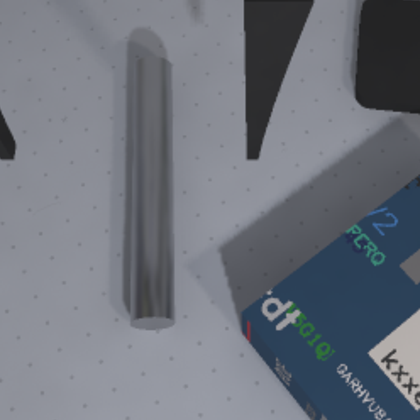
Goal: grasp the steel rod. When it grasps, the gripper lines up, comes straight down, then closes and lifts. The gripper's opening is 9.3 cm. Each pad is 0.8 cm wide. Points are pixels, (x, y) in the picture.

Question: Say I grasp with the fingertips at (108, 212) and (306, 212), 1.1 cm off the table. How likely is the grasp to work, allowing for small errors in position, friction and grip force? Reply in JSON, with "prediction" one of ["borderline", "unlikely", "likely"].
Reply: {"prediction": "borderline"}
